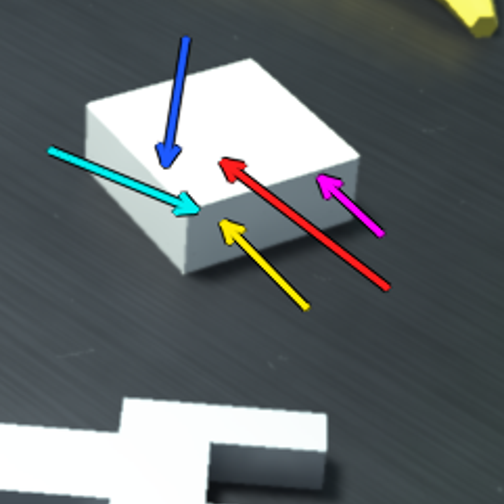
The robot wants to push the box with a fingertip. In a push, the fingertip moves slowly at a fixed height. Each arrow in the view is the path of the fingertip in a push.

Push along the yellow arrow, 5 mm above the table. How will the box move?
It slides, and turns clockwise by about 5° (seen from above).
